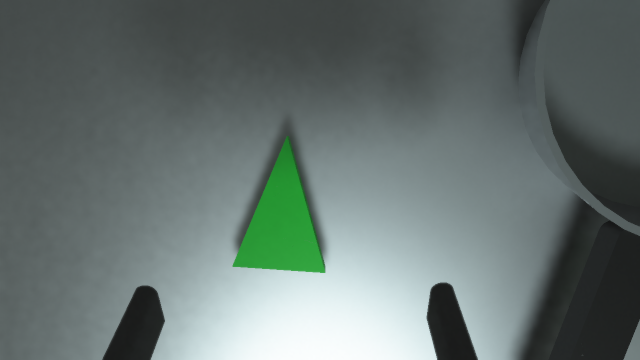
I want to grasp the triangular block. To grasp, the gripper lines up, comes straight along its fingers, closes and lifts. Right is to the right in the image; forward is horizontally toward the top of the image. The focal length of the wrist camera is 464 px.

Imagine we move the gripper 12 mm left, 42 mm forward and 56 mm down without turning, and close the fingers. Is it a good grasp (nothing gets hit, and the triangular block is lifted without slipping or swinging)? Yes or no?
No
